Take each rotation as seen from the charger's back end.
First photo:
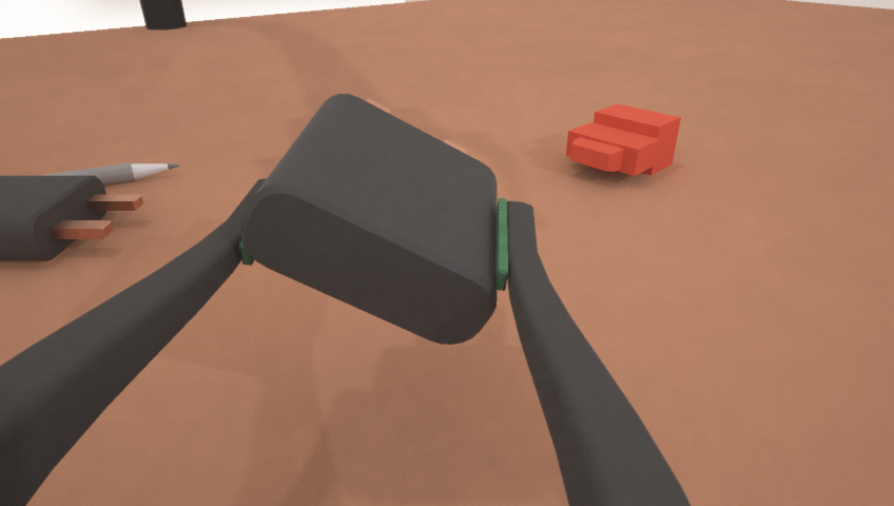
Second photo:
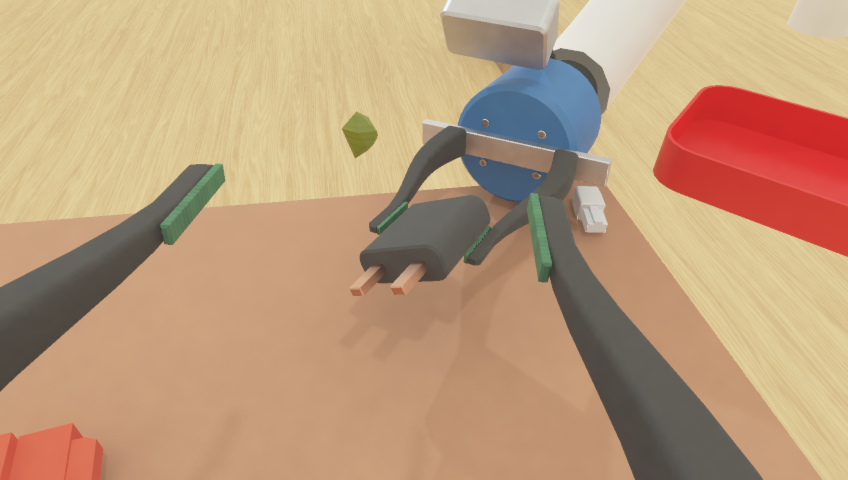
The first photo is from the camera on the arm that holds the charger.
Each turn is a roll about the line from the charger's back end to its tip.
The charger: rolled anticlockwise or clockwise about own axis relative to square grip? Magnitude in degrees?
Clockwise, 24 degrees

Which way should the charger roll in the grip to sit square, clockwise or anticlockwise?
Anticlockwise

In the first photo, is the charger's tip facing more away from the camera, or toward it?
Away
